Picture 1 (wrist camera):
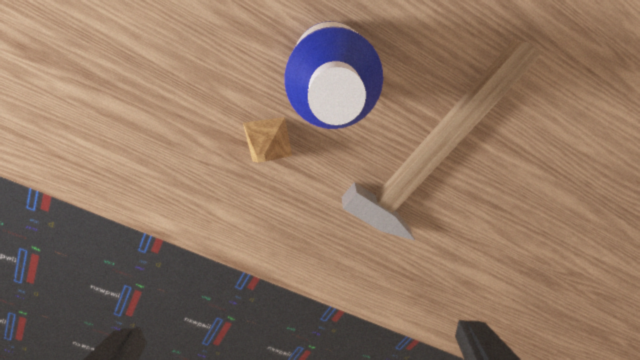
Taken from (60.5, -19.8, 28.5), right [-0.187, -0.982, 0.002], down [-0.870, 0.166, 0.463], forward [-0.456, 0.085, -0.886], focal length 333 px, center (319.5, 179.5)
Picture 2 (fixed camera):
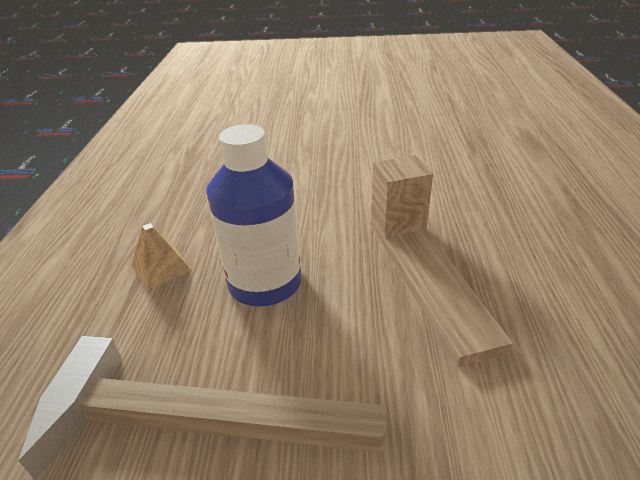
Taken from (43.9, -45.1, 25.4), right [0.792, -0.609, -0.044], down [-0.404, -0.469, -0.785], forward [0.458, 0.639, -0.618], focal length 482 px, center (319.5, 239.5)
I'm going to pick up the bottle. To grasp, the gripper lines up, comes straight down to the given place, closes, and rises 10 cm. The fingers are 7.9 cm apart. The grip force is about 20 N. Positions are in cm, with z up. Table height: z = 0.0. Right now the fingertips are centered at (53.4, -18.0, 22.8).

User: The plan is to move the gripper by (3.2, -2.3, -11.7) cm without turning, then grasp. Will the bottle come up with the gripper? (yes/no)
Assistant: yes

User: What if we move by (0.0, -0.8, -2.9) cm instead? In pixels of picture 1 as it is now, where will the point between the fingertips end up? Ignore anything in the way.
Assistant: (328, 250)
